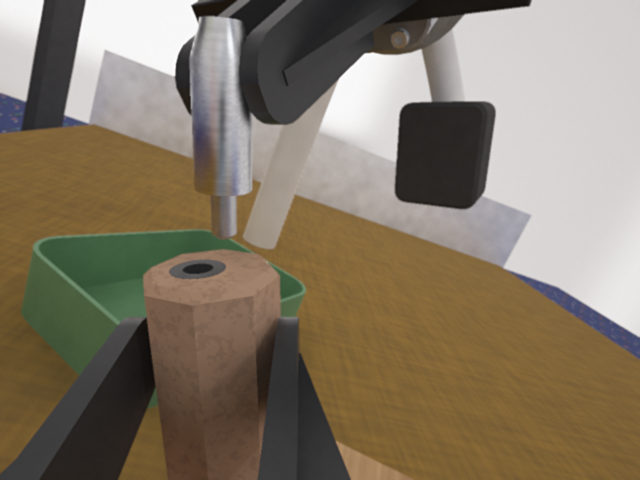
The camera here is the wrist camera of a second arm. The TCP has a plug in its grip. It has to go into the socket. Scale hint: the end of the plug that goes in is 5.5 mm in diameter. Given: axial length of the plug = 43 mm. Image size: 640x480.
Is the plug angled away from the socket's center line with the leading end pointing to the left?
Yes
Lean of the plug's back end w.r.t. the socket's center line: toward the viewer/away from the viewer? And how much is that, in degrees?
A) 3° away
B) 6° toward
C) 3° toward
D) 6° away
B
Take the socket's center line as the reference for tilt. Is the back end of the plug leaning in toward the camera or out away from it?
toward
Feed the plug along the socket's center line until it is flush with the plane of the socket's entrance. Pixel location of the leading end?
[225, 254]
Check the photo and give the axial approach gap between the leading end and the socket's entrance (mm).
4.4
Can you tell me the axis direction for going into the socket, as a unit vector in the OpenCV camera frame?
[0.00, 0.96, 0.29]
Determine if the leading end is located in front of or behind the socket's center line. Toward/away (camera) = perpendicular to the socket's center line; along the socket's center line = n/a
Behind
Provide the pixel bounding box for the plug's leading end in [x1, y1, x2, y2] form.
[215, 233, 232, 239]
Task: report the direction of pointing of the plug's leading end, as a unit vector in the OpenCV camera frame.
[-0.07, 0.93, 0.37]
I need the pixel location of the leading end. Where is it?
[224, 236]
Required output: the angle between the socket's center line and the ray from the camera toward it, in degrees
70
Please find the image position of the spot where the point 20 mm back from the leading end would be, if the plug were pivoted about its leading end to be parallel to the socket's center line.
[218, 145]
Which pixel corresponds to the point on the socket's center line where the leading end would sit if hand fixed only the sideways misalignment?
[196, 248]
